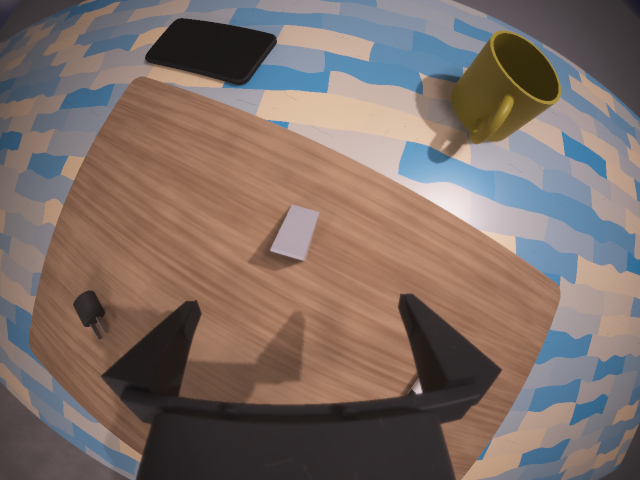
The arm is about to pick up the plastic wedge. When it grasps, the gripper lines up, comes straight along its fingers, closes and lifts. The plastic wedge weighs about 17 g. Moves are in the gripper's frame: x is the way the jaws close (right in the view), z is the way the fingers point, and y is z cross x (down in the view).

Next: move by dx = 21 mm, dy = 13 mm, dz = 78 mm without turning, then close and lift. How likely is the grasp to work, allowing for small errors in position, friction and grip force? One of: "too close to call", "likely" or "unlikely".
likely
